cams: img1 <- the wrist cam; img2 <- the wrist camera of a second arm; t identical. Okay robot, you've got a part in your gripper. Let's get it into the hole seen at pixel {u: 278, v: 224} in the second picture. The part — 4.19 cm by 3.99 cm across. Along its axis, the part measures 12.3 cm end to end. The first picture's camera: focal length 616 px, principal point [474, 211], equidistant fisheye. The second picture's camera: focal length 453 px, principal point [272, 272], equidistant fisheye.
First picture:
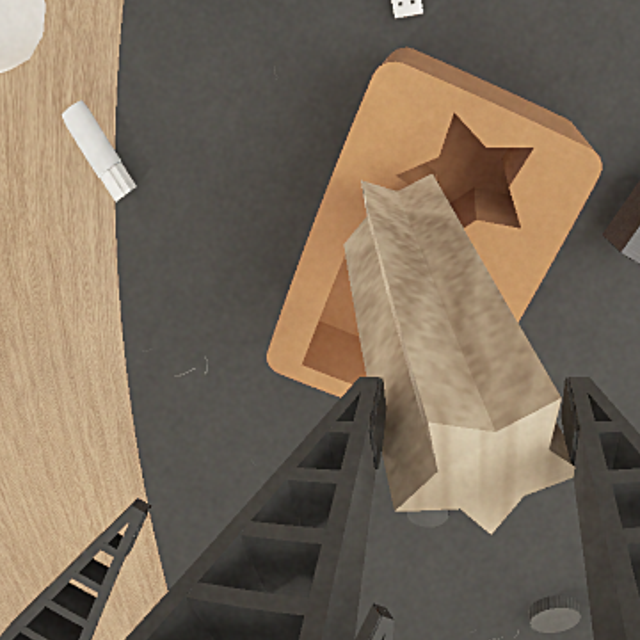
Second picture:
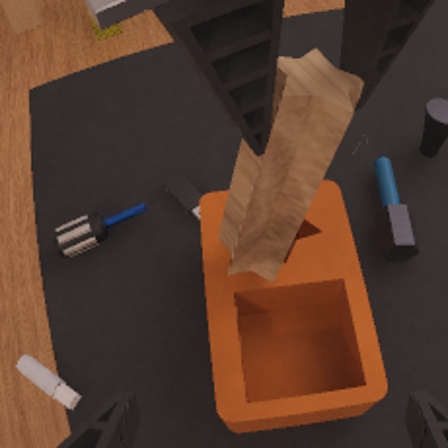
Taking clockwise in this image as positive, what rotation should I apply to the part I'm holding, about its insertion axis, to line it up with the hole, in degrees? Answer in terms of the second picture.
+25°

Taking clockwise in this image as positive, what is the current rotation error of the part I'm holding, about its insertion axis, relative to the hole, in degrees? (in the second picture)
-25°

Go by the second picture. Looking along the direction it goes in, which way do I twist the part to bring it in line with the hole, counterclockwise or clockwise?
Twist it 25° clockwise.

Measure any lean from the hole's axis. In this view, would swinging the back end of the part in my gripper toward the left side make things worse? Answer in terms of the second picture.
No

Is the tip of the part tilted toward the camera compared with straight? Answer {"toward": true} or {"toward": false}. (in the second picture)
{"toward": true}

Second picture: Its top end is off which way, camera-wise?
Away from the camera.

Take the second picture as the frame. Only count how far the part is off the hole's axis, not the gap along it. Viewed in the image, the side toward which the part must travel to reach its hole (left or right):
Right

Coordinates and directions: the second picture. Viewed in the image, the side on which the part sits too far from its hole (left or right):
Left

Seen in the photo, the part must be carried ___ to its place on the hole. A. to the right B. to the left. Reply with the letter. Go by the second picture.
A

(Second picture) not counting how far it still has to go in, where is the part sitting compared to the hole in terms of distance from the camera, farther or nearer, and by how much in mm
nearer, 24.0 mm

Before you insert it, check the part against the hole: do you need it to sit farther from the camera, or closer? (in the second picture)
Farther
